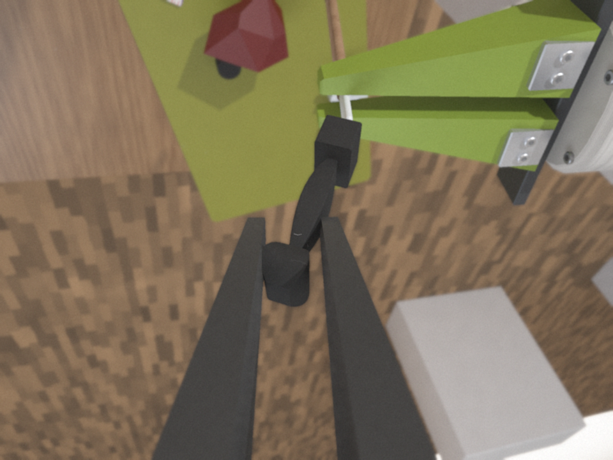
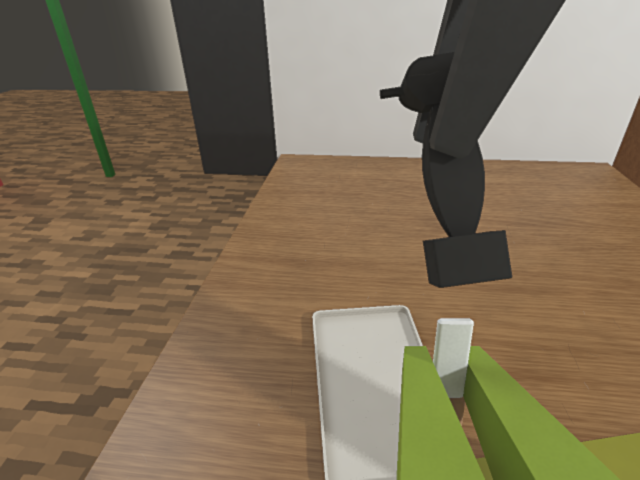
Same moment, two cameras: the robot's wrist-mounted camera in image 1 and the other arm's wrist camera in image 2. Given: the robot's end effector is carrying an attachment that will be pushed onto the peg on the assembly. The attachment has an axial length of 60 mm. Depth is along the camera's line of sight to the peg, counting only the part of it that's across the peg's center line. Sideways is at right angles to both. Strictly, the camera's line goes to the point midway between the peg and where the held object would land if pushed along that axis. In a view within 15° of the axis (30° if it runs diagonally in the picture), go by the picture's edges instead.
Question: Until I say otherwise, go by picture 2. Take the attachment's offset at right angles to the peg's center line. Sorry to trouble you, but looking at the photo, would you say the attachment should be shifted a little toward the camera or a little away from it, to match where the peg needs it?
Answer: toward
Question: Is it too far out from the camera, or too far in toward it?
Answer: Too far out from the camera, 3.9 mm.
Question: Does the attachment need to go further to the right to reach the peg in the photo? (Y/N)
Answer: N
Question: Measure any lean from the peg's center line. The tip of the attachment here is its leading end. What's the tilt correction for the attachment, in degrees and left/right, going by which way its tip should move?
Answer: 15° left
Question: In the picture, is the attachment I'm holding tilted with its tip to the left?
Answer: No
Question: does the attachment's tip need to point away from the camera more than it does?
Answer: yes
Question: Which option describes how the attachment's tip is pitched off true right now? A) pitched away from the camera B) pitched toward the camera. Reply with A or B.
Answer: B
